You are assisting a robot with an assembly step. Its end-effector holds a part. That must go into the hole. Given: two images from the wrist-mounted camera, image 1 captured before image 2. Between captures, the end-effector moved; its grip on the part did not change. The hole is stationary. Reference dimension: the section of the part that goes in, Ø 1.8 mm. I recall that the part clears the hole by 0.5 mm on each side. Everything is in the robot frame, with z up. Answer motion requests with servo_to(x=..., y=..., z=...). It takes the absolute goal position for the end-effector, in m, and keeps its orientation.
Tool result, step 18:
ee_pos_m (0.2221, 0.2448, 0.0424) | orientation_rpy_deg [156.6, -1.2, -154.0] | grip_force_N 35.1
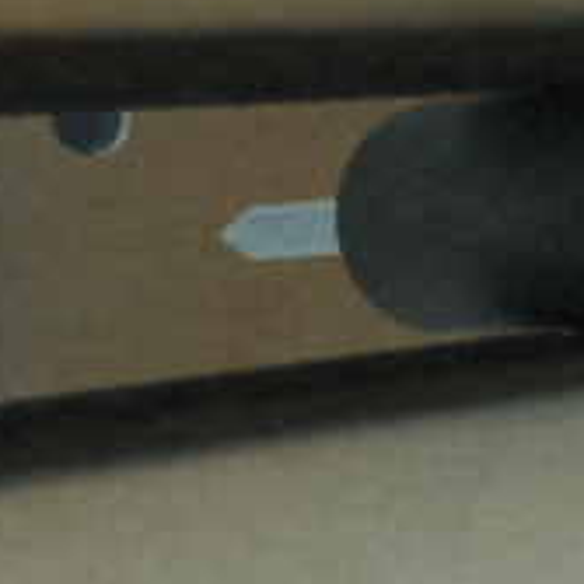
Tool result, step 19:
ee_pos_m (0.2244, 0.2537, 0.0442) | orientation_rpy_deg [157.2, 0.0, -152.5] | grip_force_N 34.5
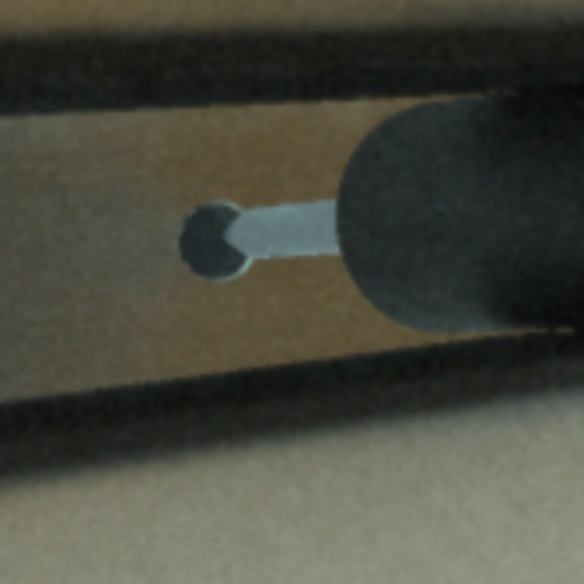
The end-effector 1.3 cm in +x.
servo_to(x=0.2374, y=0.2537, z=0.0442)
